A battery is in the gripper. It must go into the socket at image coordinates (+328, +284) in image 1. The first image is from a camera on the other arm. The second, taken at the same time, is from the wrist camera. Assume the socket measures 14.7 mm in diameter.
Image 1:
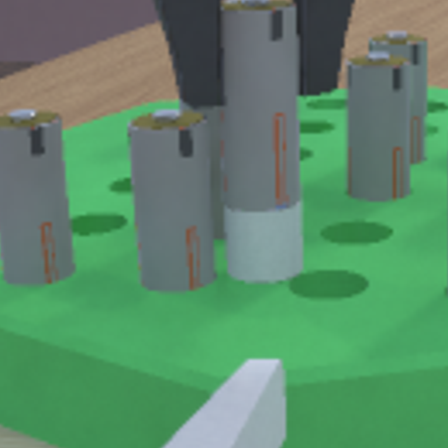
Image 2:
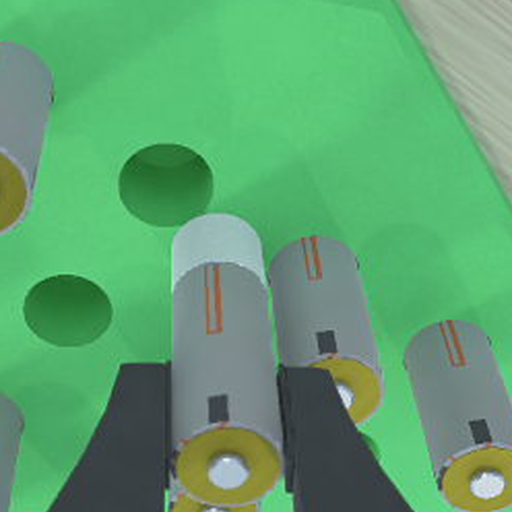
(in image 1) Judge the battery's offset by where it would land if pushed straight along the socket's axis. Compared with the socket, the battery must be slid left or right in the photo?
Right
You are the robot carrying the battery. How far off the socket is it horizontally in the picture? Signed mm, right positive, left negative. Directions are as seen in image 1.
-11.5 mm
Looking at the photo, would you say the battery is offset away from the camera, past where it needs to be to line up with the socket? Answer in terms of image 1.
Yes
